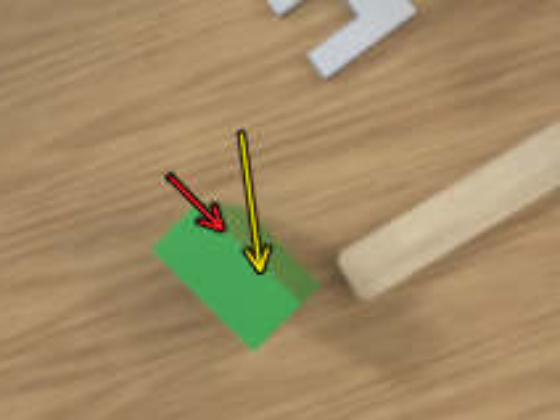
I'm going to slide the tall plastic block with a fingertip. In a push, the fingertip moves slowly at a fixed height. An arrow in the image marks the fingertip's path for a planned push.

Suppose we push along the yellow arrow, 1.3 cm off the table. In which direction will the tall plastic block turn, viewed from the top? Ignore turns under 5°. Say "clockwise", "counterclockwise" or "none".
counterclockwise
